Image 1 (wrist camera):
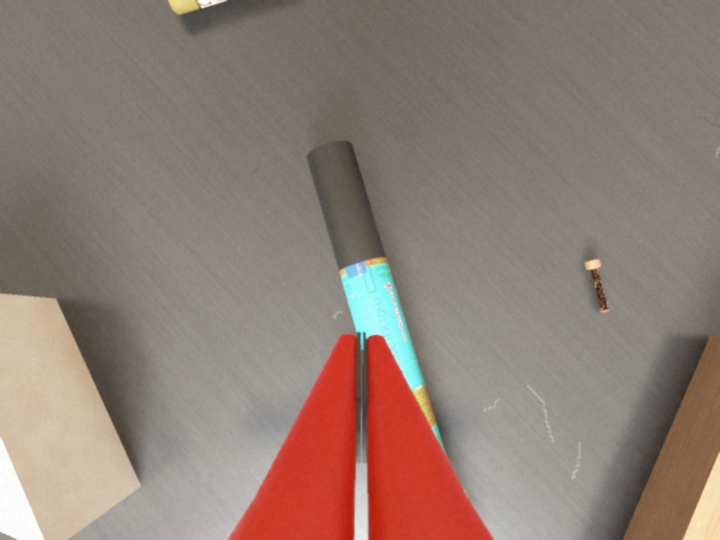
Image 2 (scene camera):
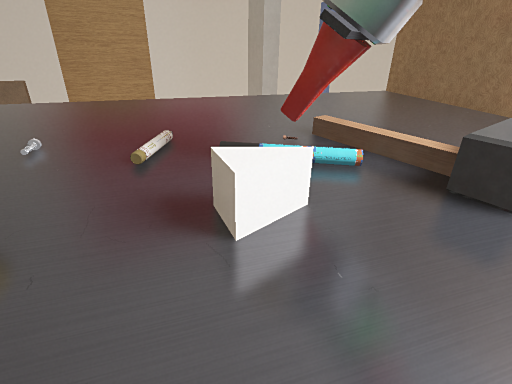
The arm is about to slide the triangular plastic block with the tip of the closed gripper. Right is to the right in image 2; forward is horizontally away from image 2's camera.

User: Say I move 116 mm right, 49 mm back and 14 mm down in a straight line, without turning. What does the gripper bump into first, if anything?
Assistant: The mallet
